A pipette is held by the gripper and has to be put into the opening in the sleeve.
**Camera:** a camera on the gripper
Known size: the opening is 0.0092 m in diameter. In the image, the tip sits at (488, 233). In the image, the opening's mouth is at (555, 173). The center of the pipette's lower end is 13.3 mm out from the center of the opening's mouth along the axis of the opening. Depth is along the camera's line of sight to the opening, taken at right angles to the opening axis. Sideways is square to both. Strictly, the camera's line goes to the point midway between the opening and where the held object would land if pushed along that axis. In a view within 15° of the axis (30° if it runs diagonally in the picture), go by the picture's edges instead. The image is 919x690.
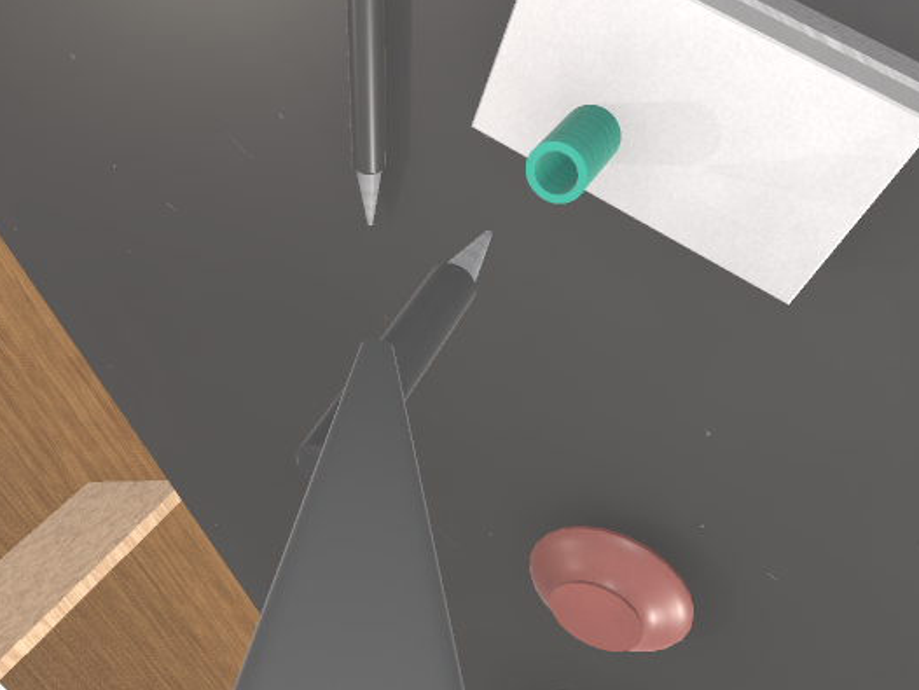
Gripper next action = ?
Tilt the pipette's rear end 5° left, pivoting on its tip. Shift the pipette 0.0016 m right and 0.0120 m closer to the camera. Then slide it straight in.

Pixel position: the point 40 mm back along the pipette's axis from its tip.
(403, 353)

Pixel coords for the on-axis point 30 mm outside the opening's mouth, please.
(492, 241)

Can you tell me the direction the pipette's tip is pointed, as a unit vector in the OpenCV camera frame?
[0.42, -0.64, 0.64]

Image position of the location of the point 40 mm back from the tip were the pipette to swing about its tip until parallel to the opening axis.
(388, 339)

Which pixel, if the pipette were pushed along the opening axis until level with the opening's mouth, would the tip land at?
(515, 204)

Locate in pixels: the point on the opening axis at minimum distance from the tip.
(529, 201)
